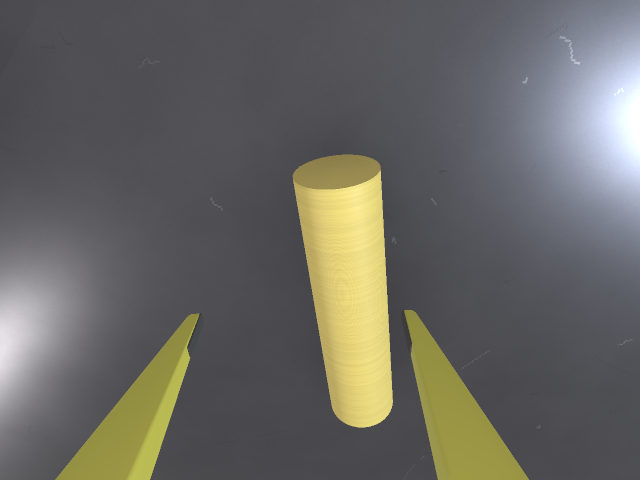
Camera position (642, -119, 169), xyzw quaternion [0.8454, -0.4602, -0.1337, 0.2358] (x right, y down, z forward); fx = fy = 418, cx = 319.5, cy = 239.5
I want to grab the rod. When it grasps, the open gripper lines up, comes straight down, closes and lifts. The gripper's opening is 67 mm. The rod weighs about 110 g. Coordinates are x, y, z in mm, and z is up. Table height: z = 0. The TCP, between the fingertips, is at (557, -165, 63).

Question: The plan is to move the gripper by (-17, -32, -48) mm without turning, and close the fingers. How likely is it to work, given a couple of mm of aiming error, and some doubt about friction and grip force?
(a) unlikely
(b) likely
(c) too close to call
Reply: b

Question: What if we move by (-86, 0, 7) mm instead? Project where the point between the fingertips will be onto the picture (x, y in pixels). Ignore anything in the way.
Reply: (192, 458)

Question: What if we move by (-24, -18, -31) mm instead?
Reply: (310, 318)

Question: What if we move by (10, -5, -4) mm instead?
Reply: (330, 296)

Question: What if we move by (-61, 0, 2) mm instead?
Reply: (221, 416)
